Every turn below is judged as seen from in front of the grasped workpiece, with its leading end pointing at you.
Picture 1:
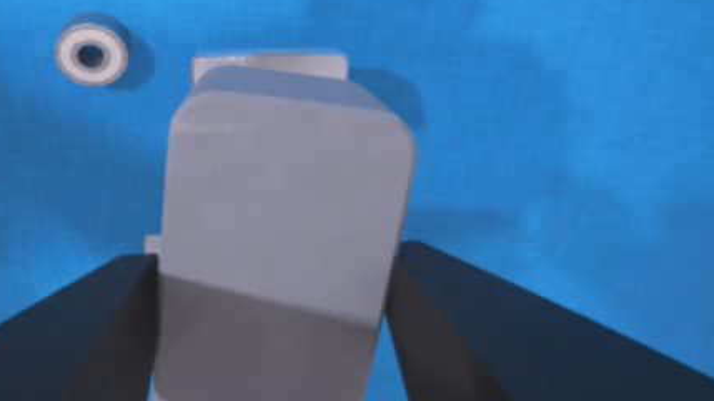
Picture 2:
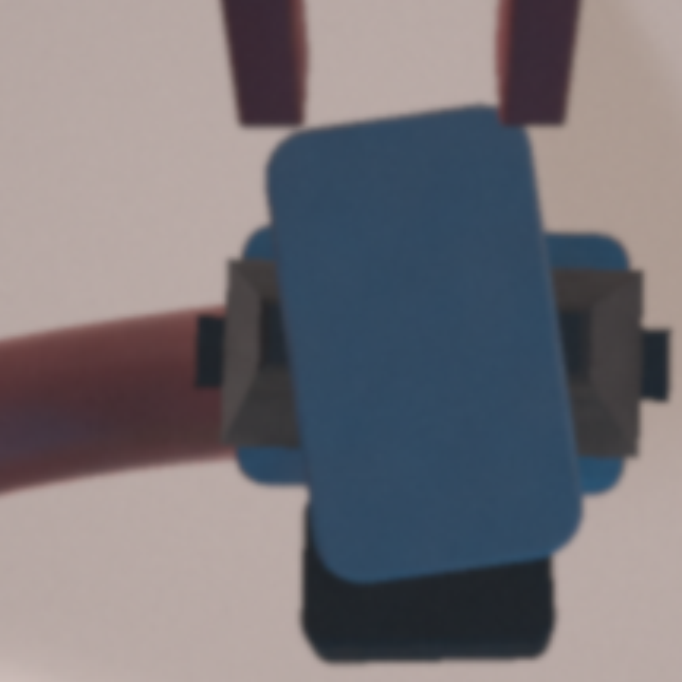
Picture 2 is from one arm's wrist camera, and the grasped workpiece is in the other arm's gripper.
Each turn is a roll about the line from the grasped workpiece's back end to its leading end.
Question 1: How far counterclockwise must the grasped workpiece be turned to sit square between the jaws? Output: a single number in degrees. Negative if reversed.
-10

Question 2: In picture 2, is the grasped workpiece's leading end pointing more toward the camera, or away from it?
toward

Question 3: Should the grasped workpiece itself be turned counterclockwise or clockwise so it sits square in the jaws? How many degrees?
10 degrees clockwise
